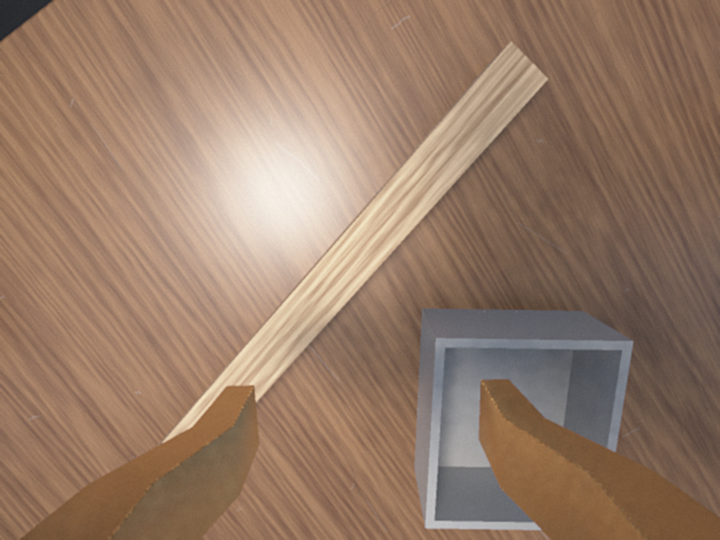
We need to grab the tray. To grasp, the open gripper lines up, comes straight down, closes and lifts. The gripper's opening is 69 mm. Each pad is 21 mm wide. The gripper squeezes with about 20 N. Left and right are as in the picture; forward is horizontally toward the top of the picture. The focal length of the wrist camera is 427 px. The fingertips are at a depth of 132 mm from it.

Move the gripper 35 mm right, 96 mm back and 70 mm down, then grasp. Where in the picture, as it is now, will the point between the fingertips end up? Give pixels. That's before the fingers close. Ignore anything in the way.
(433, 509)

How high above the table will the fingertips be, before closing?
20 mm

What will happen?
A finger hits the tray on the way in.

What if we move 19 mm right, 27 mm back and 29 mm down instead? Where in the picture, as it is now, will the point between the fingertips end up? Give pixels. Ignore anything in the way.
(416, 436)

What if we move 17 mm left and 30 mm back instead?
(316, 496)

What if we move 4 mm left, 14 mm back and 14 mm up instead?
(353, 482)

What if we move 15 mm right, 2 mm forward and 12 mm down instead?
(413, 386)
